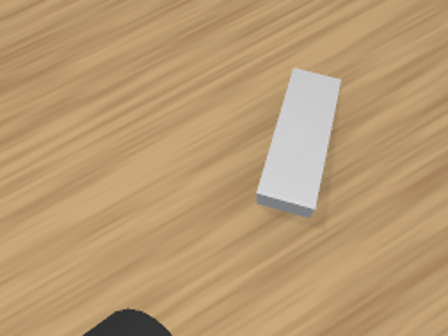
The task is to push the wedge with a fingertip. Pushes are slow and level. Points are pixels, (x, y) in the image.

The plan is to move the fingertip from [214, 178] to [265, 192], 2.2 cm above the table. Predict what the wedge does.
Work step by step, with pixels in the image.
In the image, it goes mostly right.
The center of mass is at [297, 153]. Projected to the push's height, it's at [298, 148].
The push's line passes below the center of mass.
Pushing right, below the center of mass, turns it counterclockwise.
Answer: It slides, and turns counterclockwise by about 10° (seen from above).
